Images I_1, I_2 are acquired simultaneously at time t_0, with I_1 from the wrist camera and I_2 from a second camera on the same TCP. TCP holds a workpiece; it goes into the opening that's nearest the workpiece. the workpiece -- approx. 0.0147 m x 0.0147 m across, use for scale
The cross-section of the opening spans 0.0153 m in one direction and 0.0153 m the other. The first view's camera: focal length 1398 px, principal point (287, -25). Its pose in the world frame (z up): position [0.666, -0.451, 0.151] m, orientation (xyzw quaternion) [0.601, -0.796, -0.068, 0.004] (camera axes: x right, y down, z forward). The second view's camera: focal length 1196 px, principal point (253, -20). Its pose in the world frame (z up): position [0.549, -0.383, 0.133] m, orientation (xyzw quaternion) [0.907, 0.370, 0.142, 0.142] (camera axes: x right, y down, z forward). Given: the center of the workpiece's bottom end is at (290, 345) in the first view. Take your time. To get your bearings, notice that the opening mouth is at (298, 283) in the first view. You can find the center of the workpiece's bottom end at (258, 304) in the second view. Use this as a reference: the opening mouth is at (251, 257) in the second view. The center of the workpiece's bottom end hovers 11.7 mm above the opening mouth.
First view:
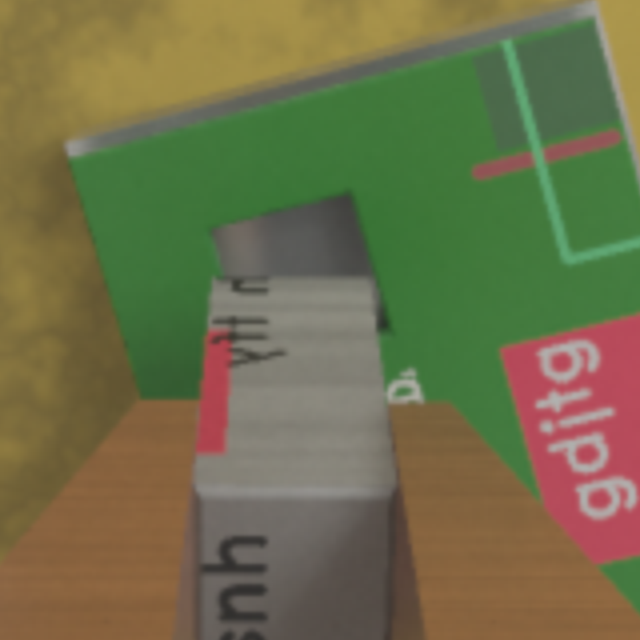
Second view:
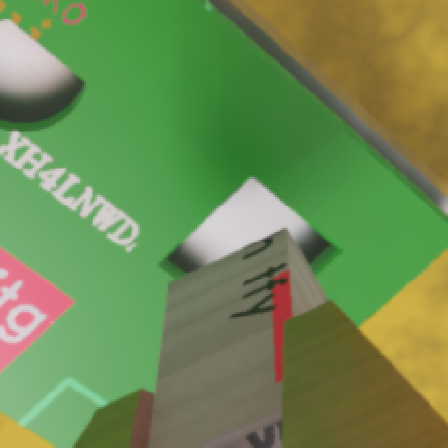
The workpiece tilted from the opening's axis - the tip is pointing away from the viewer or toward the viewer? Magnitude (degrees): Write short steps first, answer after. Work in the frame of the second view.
Tip at (258, 304)
20 mm back along its center line: (260, 416)
If it were straight, that would be at (290, 432)
The difference has a component of 21.4 px toward the viewer
At about 8.14 px/mm, that's 21.4 / 8.14 = 2.6 mm
Its tail end leans asin(2.6 / 20) = 7° that way, so its tip points away from the viewer
Answer: away, 7°
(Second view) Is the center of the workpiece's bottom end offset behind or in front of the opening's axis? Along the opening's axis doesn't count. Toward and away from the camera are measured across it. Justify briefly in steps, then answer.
The second view: tip at (258, 304), opening at (251, 257)
The first view: tip at (290, 345), opening at (298, 283)
Let g be the gap along the axis, d the offset away from the second view's camera, and s the offset to the right in the second view
s ≈ -0.6 mm
In the second view it looks 5.2 mm out along the axis: 0.58 g + 0.81 d = 5.2
In the first view it looks 5.8 mm out along the axis: 0.33 g - 0.94 d - 0.08 s = 5.8
Solving: g = 11.8 mm, d = -2.0 mm
Answer: in front
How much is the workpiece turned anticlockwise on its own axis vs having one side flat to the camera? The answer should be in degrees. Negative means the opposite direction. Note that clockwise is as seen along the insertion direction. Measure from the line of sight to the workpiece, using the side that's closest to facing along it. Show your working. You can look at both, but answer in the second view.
Across its tip, its midline runs from (204, 329) to (311, 279)
Square to the camera, that would run from (197, 306) to (318, 303)
So it's rolled about 27° anticlockwise
Answer: 27
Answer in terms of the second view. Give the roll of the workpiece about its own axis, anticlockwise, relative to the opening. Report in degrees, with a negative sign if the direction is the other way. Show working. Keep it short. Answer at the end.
Across its tip, its midline runs from (204, 329) to (311, 279)
Matched to the opening, that would run from (215, 342) to (301, 266)
So it's rolled about 17° clockwise
Answer: -17
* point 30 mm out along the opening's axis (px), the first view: (273, 404)
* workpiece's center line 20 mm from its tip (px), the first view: (292, 474)
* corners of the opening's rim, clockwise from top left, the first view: (206, 231), (349, 194), (390, 334), (248, 369)
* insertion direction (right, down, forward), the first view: [0.08, -0.11, 0.99]
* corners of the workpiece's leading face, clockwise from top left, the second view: (176, 282), (284, 230), (339, 327), (232, 376)
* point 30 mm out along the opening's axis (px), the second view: (297, 433)
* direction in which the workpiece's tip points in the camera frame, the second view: [-0.01, -0.27, 0.96]
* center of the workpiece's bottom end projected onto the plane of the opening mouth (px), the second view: (242, 245)
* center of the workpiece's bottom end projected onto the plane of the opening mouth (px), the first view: (299, 302)
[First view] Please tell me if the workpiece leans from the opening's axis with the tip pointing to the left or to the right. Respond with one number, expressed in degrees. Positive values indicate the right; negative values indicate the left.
-6
